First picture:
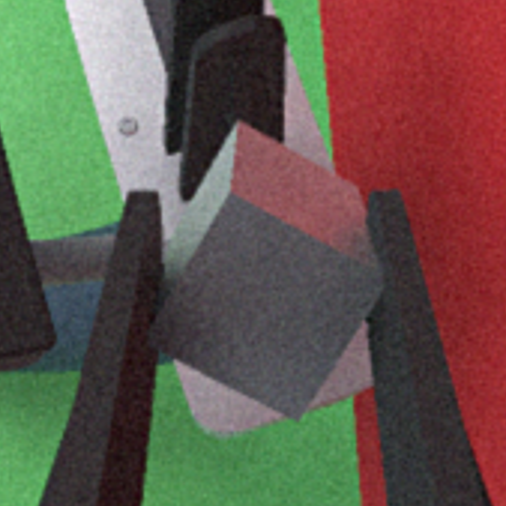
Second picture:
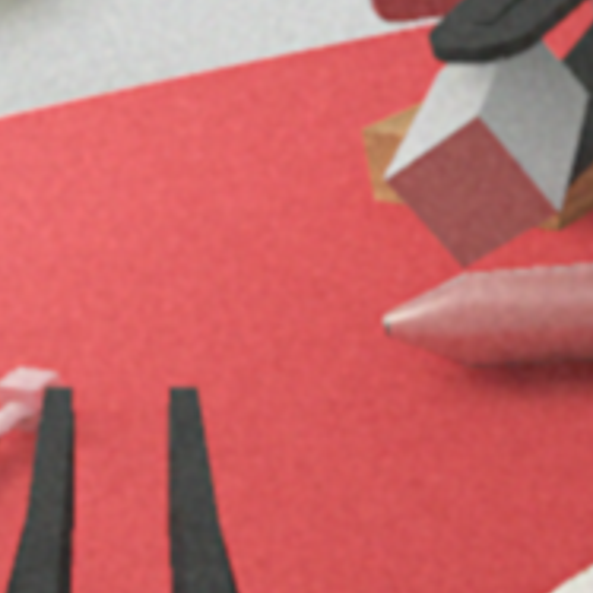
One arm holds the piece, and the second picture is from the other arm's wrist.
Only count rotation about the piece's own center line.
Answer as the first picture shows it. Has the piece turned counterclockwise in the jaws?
No
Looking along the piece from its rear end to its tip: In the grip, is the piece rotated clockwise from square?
Yes
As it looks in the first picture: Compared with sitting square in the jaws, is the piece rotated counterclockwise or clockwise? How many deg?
Clockwise, 30°
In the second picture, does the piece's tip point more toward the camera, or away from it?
Toward
